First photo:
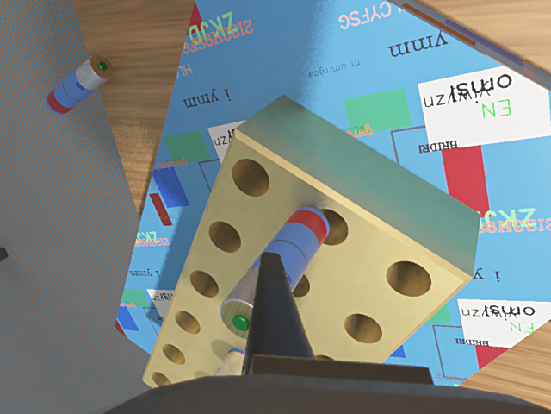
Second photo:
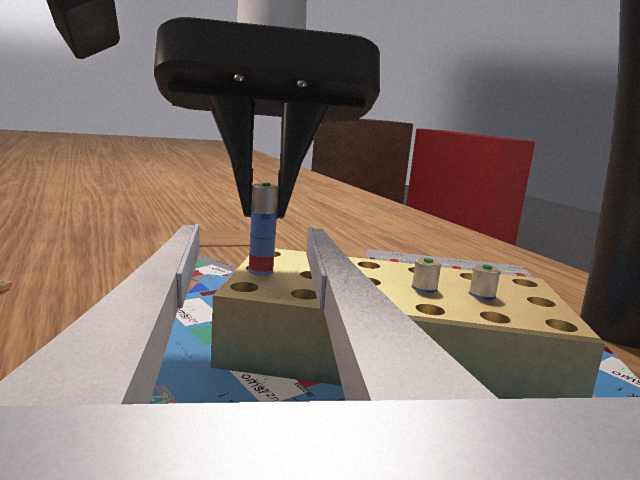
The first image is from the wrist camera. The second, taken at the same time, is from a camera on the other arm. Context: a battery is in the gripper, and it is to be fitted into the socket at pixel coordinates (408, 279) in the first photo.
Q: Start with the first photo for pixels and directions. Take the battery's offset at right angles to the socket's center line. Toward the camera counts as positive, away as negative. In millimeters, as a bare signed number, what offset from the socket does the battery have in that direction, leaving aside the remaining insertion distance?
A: 2.7

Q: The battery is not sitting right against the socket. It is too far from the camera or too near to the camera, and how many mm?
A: Too near to the camera, by 2.7 mm.

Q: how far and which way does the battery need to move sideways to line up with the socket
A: 37.7 mm right
